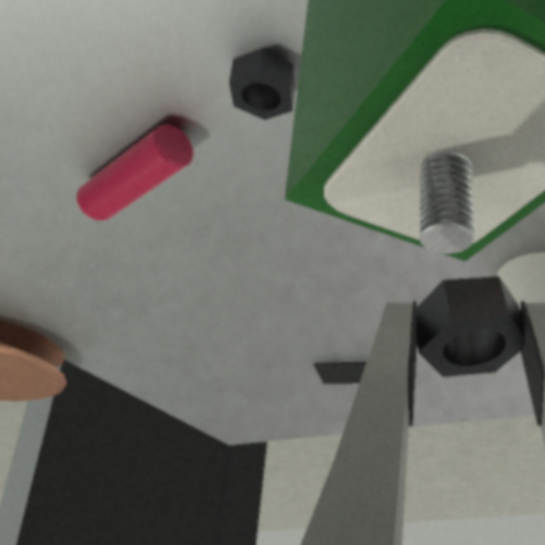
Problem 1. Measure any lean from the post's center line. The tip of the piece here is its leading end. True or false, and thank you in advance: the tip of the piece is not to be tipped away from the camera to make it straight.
True
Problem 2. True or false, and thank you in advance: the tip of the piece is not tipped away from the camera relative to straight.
False
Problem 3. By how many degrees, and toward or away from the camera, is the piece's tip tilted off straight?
10 degrees, away from the camera.
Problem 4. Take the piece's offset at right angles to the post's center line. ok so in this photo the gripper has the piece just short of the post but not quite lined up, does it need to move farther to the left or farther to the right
farther to the left
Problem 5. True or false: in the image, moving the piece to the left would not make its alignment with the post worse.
True
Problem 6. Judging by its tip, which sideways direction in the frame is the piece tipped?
Left
